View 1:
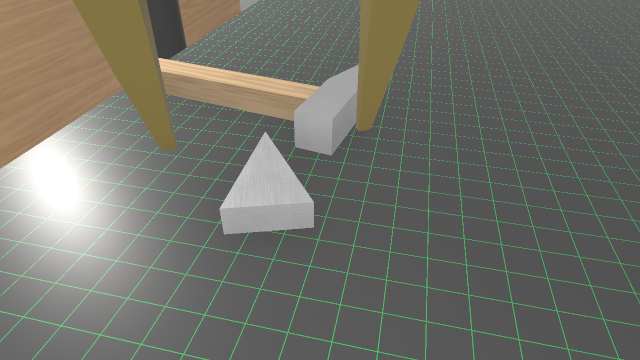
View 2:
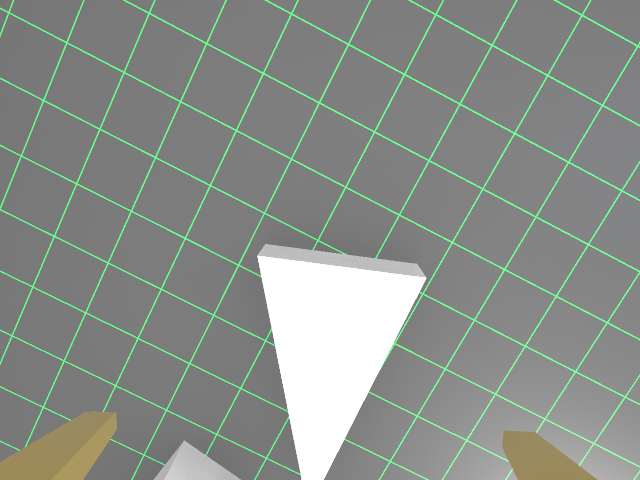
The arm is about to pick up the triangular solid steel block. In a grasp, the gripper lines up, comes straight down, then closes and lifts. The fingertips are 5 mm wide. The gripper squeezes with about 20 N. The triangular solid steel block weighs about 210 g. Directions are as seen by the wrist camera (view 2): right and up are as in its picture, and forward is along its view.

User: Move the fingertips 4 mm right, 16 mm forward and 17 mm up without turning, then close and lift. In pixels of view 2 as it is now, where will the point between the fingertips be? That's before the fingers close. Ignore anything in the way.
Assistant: [322, 347]

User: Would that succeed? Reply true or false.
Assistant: true
